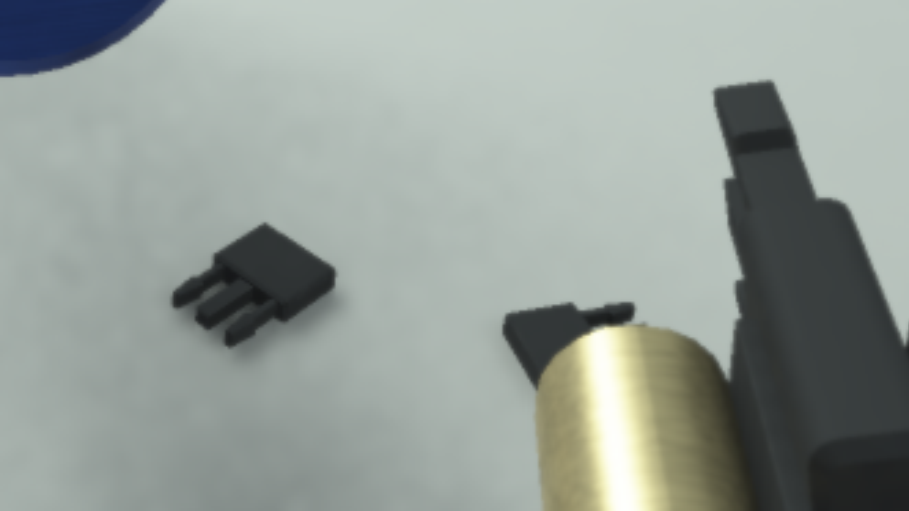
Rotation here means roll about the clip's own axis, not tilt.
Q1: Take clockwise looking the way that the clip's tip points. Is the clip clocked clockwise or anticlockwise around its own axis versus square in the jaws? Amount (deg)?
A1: 10° anticlockwise
